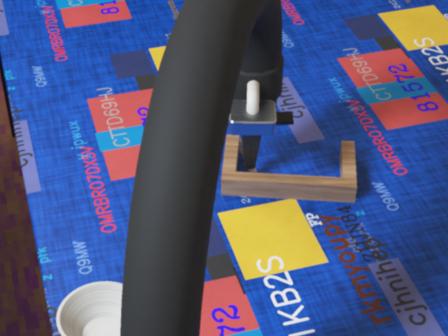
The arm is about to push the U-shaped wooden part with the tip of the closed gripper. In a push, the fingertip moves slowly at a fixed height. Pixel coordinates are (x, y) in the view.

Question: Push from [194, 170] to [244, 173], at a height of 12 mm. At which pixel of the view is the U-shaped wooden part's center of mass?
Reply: [288, 175]

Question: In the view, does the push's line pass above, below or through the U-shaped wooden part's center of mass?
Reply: Through it

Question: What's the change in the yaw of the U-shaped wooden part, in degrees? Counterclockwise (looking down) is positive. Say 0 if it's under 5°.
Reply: 0
